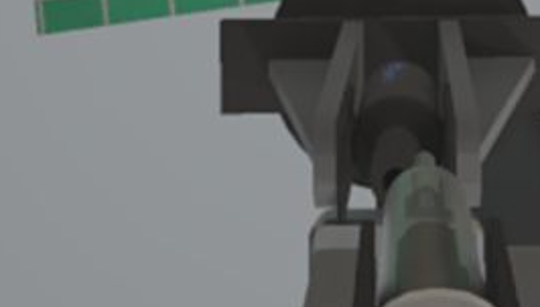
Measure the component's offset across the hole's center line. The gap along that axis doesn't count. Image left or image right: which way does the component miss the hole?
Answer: Image right
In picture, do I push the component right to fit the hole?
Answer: No
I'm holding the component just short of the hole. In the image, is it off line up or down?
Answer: up
